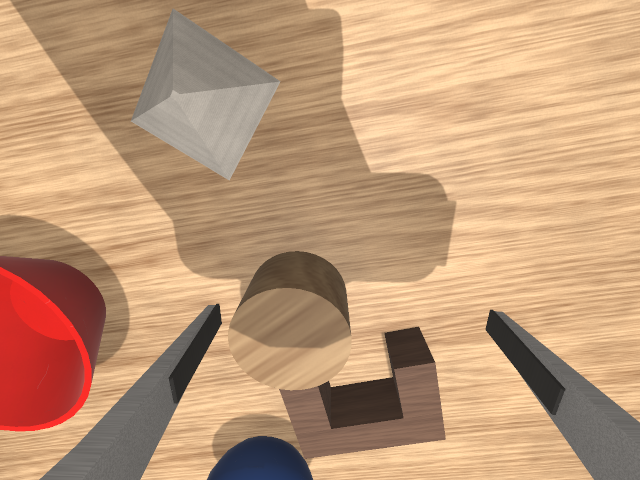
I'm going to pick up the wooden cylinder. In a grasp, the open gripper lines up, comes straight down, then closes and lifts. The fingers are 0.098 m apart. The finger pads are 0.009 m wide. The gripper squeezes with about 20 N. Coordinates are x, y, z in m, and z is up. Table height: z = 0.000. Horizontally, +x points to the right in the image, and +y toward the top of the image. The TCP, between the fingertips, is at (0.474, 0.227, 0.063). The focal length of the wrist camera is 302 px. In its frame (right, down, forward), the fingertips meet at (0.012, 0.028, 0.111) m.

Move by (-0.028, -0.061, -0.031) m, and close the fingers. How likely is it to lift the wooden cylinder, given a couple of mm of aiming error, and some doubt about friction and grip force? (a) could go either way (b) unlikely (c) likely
b

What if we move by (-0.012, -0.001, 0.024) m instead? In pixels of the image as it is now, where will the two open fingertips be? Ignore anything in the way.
(154, 361) and (484, 370)

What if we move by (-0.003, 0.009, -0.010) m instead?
(219, 279) and (470, 284)
